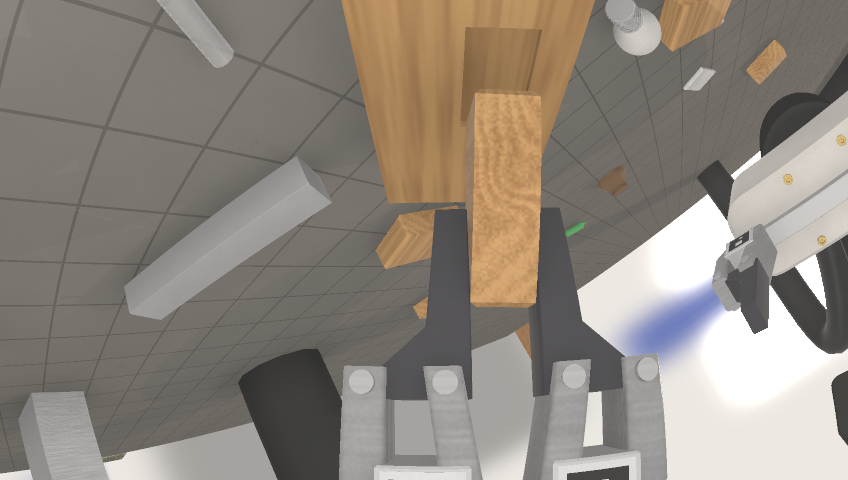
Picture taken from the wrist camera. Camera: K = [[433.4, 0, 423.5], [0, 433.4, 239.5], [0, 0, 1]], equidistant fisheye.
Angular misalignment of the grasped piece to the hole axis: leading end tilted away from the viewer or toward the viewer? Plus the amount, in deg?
Toward, 27°

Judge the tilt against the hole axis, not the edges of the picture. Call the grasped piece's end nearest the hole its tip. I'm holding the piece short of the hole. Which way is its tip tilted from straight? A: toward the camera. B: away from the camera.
A

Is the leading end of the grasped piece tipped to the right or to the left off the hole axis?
Right

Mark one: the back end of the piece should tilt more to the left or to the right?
right

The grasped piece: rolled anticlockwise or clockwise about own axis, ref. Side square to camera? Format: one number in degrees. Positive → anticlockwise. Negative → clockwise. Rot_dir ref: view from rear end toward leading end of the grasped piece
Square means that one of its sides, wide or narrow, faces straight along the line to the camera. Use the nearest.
-7

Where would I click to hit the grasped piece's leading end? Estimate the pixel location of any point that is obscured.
(498, 105)

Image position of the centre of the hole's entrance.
(496, 83)

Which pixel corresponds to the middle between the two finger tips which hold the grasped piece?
(495, 220)

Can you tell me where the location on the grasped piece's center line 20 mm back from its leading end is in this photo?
(497, 193)

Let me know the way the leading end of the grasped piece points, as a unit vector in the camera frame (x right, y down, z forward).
[0.02, -1.00, -0.09]

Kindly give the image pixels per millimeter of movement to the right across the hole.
4.2

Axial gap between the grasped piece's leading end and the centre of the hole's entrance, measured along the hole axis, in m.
0.0070 m

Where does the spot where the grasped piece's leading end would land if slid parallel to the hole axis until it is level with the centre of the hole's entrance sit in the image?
(495, 83)
